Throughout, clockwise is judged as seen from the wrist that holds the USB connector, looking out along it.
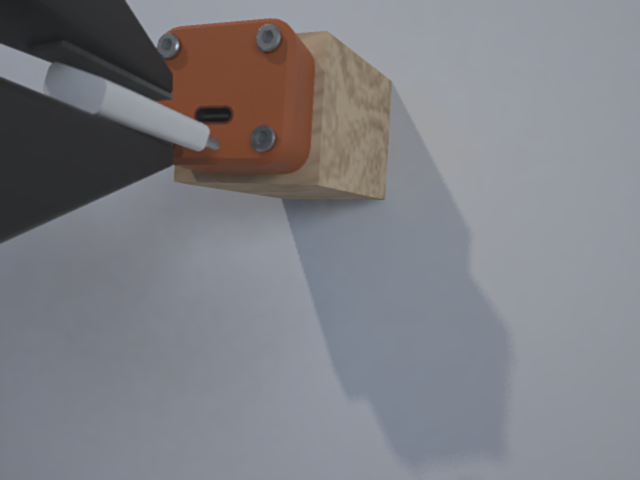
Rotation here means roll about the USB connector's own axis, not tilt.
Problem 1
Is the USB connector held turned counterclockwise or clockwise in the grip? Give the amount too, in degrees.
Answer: Clockwise, 21 degrees
